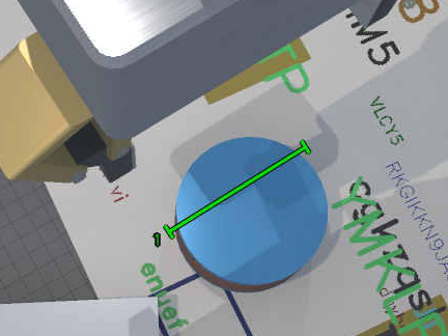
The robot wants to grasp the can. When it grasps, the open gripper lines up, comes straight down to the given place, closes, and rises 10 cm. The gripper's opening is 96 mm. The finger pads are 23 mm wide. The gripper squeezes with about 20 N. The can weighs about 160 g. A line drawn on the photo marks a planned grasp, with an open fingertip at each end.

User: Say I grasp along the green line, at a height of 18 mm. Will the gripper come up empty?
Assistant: No.
